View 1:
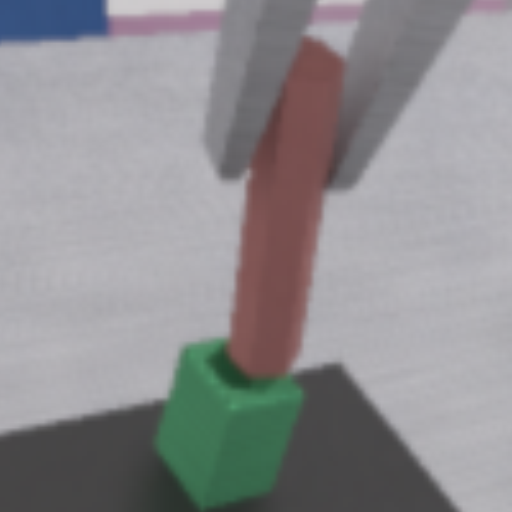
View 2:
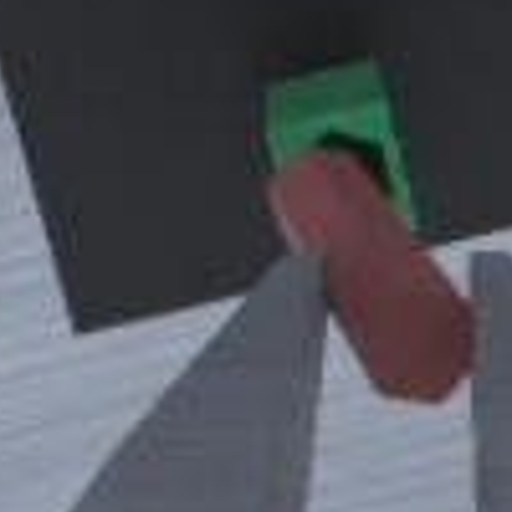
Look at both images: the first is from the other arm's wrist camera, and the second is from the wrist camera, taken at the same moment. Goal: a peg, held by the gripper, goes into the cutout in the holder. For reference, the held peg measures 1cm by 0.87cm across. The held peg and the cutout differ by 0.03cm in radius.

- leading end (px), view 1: [263, 353]
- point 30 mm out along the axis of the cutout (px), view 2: [354, 272]
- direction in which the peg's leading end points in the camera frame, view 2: [-0.21, -0.19, 0.96]
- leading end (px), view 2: [315, 192]
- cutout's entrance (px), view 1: [243, 367]
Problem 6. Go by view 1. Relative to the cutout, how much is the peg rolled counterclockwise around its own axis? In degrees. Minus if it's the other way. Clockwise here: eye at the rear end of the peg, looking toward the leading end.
4
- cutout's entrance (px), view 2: [342, 180]
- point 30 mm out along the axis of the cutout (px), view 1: [296, 194]
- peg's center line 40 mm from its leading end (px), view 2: [399, 315]
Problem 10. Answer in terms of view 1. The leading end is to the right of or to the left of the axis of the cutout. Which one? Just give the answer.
right
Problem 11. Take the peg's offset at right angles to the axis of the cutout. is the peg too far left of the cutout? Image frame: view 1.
no
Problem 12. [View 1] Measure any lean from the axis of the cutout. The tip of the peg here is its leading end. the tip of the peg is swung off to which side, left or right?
right
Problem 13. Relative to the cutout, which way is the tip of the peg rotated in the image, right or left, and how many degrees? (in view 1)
Right, 7 degrees
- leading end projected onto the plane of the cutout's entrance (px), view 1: [260, 364]
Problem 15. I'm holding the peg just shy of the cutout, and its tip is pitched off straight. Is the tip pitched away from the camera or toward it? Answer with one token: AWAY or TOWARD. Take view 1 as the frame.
AWAY
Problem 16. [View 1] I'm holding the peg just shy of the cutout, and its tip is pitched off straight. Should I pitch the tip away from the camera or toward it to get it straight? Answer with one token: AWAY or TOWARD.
TOWARD
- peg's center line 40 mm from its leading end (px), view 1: [296, 116]
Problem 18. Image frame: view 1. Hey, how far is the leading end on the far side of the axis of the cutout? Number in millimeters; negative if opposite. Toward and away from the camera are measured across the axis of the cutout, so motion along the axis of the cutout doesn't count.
2
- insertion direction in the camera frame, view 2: [-0.06, -0.20, 0.98]
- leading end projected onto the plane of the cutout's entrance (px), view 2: [315, 186]
